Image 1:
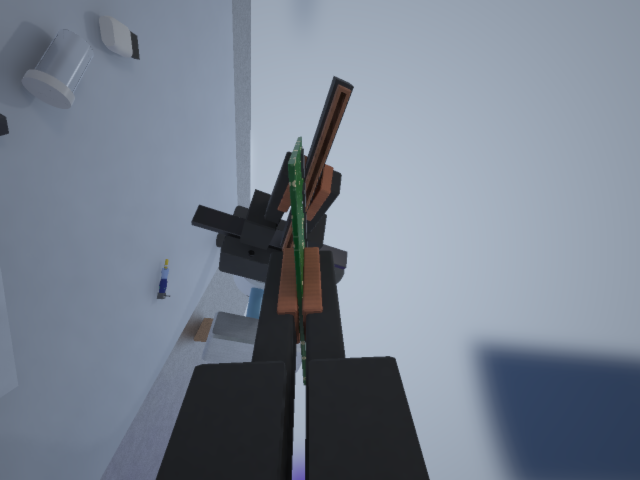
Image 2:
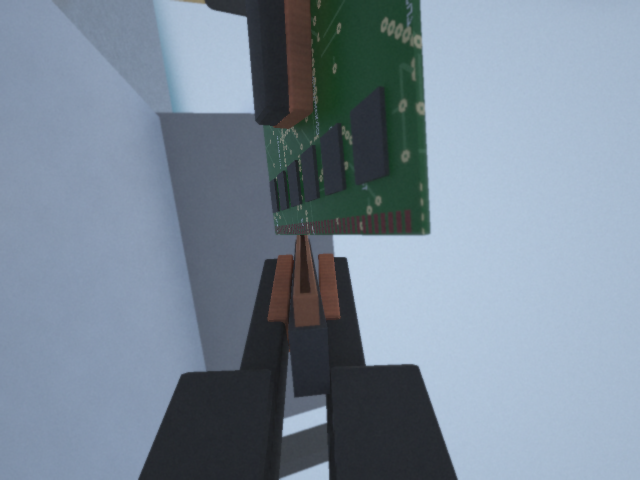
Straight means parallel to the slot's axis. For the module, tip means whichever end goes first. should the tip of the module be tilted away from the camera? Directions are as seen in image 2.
yes
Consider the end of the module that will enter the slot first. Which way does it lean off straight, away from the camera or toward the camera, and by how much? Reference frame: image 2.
Toward the camera, 8.4°
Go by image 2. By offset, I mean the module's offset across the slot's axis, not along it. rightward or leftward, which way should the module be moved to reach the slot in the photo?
leftward
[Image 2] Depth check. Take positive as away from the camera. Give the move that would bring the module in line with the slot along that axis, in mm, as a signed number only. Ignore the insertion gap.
+18.1
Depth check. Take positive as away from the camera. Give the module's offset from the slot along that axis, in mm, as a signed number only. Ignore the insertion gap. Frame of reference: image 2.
-18.1
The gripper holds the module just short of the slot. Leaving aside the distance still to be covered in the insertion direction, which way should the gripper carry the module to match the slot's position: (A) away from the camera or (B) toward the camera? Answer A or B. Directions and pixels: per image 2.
A
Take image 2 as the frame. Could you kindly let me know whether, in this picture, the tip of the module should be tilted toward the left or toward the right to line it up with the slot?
The tip should be tilted toward the left.
